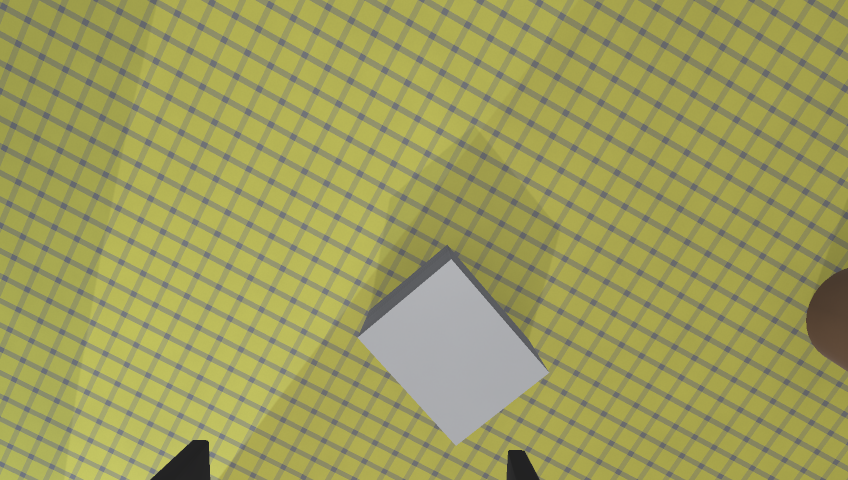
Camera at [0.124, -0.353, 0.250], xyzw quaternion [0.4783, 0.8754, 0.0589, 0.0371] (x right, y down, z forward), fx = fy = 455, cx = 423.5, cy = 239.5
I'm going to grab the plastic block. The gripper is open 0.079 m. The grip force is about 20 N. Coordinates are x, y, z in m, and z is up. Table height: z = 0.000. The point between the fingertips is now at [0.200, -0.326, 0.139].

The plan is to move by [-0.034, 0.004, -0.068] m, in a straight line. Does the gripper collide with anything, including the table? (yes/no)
no

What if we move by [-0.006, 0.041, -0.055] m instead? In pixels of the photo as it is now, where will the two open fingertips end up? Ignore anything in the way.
[374, 420] and [576, 426]

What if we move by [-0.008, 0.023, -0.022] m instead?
[318, 442] and [568, 450]

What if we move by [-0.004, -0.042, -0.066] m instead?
[201, 304] and [397, 310]

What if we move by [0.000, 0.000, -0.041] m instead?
[265, 395] and [486, 402]
